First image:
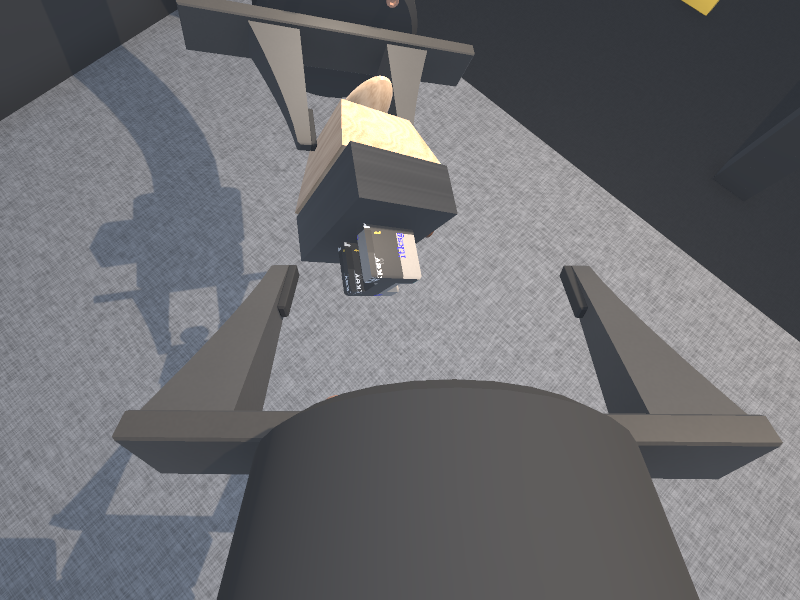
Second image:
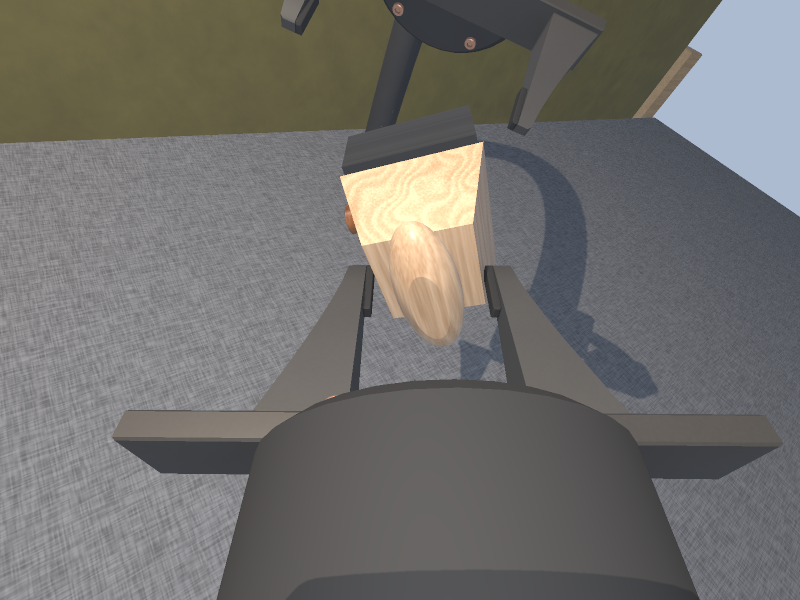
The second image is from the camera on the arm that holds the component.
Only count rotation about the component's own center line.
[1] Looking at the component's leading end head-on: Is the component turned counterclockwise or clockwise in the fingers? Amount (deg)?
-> 14° clockwise
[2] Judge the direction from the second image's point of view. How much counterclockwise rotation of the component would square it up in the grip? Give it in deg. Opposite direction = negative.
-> -14
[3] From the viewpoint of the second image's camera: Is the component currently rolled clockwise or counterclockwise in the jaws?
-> counterclockwise
